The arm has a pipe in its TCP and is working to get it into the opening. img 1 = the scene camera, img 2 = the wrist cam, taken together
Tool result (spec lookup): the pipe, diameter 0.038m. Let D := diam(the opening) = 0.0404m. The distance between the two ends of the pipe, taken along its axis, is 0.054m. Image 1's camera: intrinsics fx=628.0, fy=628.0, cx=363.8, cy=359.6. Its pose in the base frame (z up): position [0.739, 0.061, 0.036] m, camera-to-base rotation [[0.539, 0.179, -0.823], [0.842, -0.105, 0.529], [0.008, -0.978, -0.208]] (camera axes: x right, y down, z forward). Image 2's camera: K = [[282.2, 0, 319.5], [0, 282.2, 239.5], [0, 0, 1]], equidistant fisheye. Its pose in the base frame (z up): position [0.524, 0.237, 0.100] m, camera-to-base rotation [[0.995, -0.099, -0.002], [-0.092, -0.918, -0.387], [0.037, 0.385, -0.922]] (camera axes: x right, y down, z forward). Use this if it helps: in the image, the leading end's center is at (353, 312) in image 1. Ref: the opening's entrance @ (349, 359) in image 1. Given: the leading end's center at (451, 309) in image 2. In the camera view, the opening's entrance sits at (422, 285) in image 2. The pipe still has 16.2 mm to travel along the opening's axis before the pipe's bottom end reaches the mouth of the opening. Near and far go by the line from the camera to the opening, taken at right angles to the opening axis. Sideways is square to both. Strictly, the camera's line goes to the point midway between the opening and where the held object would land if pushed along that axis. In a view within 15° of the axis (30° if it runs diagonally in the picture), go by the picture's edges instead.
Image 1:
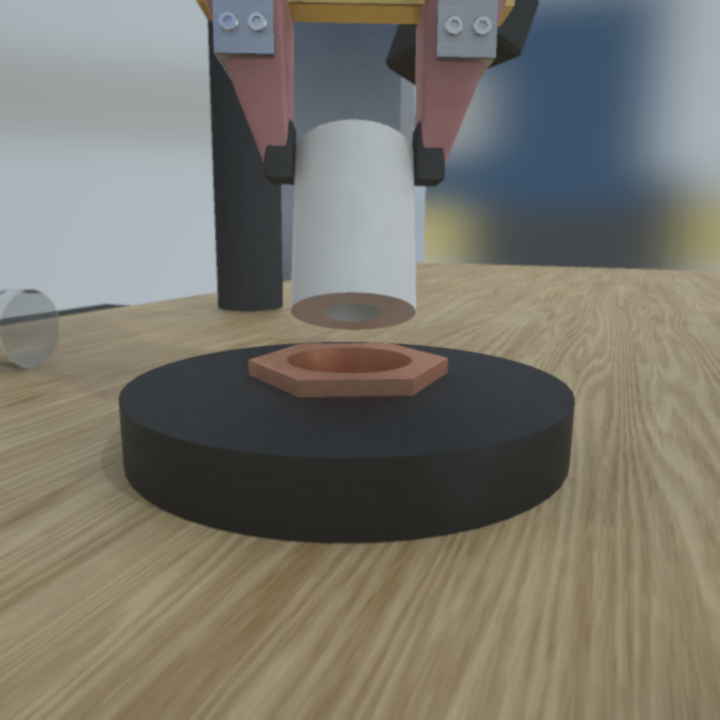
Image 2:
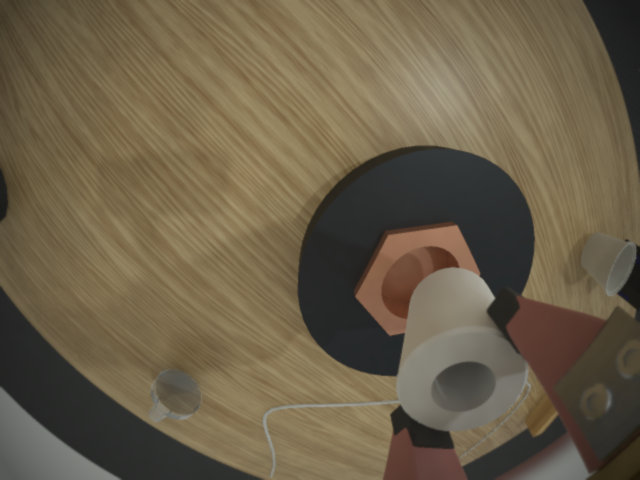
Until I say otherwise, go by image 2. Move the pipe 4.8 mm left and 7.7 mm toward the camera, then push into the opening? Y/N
No. Swing the pipe's tail end 10 degrees right and 23 degrees away from the camera, pivoting on its leading end. Then make that move, and guide it straight in.
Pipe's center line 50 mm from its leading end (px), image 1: (354, 164)
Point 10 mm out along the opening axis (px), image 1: (349, 328)
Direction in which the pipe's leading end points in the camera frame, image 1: [0.00, 0.97, -0.23]
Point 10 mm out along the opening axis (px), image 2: (430, 297)
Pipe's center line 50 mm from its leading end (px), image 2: (462, 379)
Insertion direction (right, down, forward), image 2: [-0.04, -0.38, 0.92]
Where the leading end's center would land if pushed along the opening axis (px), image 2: (437, 289)
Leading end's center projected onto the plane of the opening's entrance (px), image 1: (353, 365)

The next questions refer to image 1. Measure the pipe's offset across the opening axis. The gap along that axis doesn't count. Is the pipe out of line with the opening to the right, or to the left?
right

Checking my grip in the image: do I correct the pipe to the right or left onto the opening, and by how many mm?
Left, 1.1 mm

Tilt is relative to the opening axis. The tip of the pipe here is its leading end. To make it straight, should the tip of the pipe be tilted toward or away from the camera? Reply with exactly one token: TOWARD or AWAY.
AWAY
